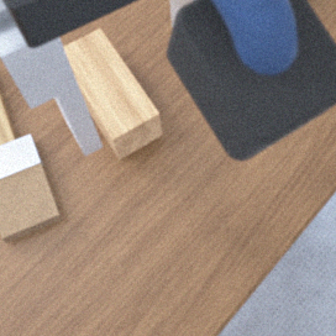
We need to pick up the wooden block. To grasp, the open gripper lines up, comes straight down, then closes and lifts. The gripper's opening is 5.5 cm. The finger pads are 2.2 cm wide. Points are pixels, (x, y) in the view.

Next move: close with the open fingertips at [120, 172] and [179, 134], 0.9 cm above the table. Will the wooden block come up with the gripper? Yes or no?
No
